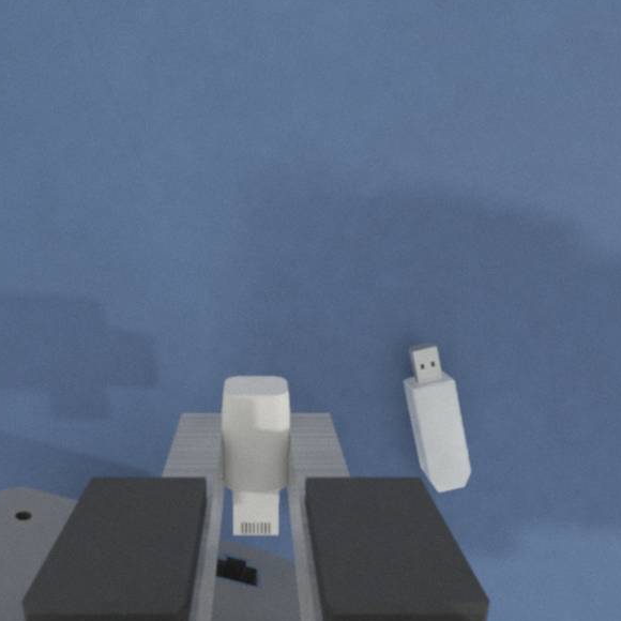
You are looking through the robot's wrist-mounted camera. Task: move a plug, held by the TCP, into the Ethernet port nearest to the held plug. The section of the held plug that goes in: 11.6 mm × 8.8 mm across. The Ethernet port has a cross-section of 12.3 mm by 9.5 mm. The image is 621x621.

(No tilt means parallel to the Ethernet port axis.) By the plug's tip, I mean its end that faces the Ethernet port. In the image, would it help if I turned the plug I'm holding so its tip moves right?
No
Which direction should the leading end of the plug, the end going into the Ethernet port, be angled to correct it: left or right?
left
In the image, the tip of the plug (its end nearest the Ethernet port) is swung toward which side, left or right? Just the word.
right
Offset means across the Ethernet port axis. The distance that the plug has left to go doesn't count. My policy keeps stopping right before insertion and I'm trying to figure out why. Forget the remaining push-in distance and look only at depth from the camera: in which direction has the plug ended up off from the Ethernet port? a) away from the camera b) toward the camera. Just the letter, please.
a
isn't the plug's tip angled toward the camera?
no
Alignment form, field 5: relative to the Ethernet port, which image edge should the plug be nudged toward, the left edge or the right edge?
Left edge
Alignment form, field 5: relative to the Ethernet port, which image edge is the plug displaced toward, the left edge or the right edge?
Right edge
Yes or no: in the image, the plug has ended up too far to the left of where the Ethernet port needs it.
No
